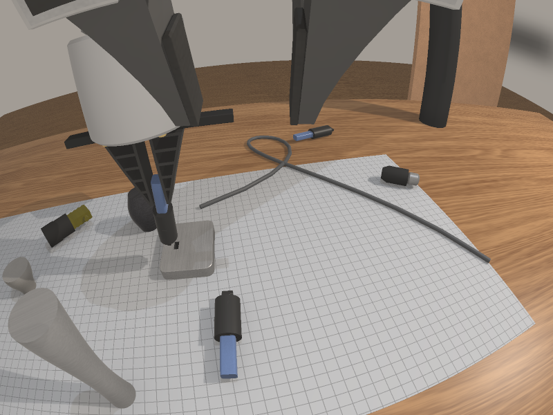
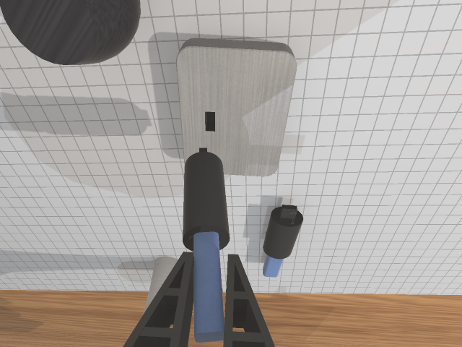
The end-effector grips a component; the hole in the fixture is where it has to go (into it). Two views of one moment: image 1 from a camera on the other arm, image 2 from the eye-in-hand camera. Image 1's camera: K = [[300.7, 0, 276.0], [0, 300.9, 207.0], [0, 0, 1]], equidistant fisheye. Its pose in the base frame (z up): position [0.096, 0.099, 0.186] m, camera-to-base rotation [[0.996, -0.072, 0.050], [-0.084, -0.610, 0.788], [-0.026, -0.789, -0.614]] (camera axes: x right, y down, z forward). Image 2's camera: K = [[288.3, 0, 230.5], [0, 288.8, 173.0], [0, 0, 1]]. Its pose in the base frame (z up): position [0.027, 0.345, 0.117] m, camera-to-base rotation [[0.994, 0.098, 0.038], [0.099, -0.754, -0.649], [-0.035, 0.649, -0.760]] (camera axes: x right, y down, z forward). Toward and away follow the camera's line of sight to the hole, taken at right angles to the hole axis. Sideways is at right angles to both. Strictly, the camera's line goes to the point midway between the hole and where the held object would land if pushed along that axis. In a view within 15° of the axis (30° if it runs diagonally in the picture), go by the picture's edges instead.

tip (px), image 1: [169, 241]
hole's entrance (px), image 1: [176, 245]
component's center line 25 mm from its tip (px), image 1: [165, 221]
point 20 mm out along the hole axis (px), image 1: [170, 228]
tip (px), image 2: [203, 154]
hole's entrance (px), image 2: [210, 121]
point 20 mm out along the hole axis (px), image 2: [205, 149]
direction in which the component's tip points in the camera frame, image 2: [-0.09, -0.75, 0.66]
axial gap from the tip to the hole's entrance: 12 mm
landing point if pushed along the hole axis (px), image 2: [206, 137]
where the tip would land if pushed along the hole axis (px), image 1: [173, 252]
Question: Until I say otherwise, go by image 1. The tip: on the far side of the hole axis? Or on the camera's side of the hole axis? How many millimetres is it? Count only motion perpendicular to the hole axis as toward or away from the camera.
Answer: 7 mm to the camera's side
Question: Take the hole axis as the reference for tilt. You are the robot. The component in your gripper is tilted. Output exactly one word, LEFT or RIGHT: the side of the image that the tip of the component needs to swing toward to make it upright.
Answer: RIGHT
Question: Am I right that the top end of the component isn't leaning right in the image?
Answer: No
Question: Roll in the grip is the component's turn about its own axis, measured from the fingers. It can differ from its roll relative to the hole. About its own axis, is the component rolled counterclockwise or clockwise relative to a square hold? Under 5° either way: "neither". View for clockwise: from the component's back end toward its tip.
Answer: neither
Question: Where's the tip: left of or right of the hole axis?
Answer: left
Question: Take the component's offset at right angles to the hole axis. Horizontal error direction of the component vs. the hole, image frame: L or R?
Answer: L
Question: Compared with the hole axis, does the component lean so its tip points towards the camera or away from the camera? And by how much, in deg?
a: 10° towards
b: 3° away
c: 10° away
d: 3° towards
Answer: c
